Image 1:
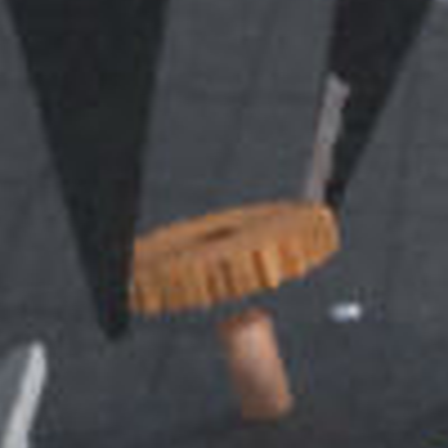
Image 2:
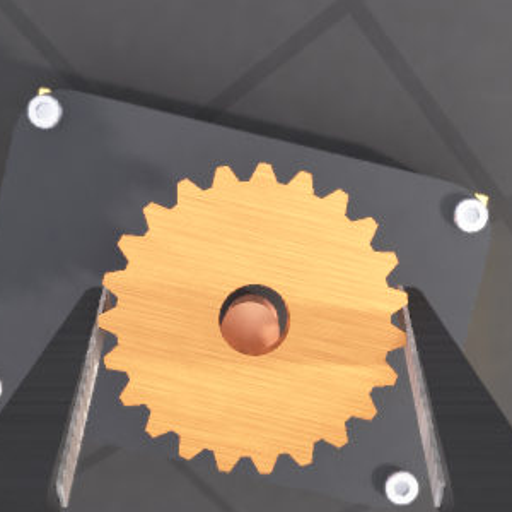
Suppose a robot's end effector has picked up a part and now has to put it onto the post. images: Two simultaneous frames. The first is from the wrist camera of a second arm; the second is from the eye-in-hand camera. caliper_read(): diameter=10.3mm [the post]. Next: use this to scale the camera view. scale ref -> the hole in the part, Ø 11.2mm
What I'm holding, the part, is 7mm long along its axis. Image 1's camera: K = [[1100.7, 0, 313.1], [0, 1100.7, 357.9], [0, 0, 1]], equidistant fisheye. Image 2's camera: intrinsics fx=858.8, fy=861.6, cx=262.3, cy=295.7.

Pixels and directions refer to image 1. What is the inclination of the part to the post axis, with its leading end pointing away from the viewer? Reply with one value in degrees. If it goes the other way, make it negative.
-2
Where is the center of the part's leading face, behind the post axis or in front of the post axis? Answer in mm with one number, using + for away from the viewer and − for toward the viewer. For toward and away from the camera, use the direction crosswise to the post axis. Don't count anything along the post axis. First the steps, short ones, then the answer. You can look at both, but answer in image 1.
Leading end at (221, 270), post at (242, 321)
Gap along the axis ≈ 10.3 mm
Pushed straight on, it lands at (234, 318)
Its miss has a component of 5.1 px away from the viewer
Scale that way ≈ 1.53 px/mm
Offset = 5.1 / 1.53 = 3.3 mm
Answer: 3.3
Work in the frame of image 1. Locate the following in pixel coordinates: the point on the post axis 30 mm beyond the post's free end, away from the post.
(202, 179)
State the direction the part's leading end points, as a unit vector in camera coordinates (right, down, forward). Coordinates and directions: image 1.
[0.22, 0.92, 0.32]
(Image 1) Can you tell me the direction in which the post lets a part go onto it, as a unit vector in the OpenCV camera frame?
[0.24, 0.90, 0.36]
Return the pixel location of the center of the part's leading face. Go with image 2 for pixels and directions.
(253, 316)
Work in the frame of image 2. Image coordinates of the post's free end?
(249, 331)
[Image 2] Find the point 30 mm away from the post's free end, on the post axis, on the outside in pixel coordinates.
(246, 354)
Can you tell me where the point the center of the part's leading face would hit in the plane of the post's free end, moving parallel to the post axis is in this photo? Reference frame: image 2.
(253, 311)
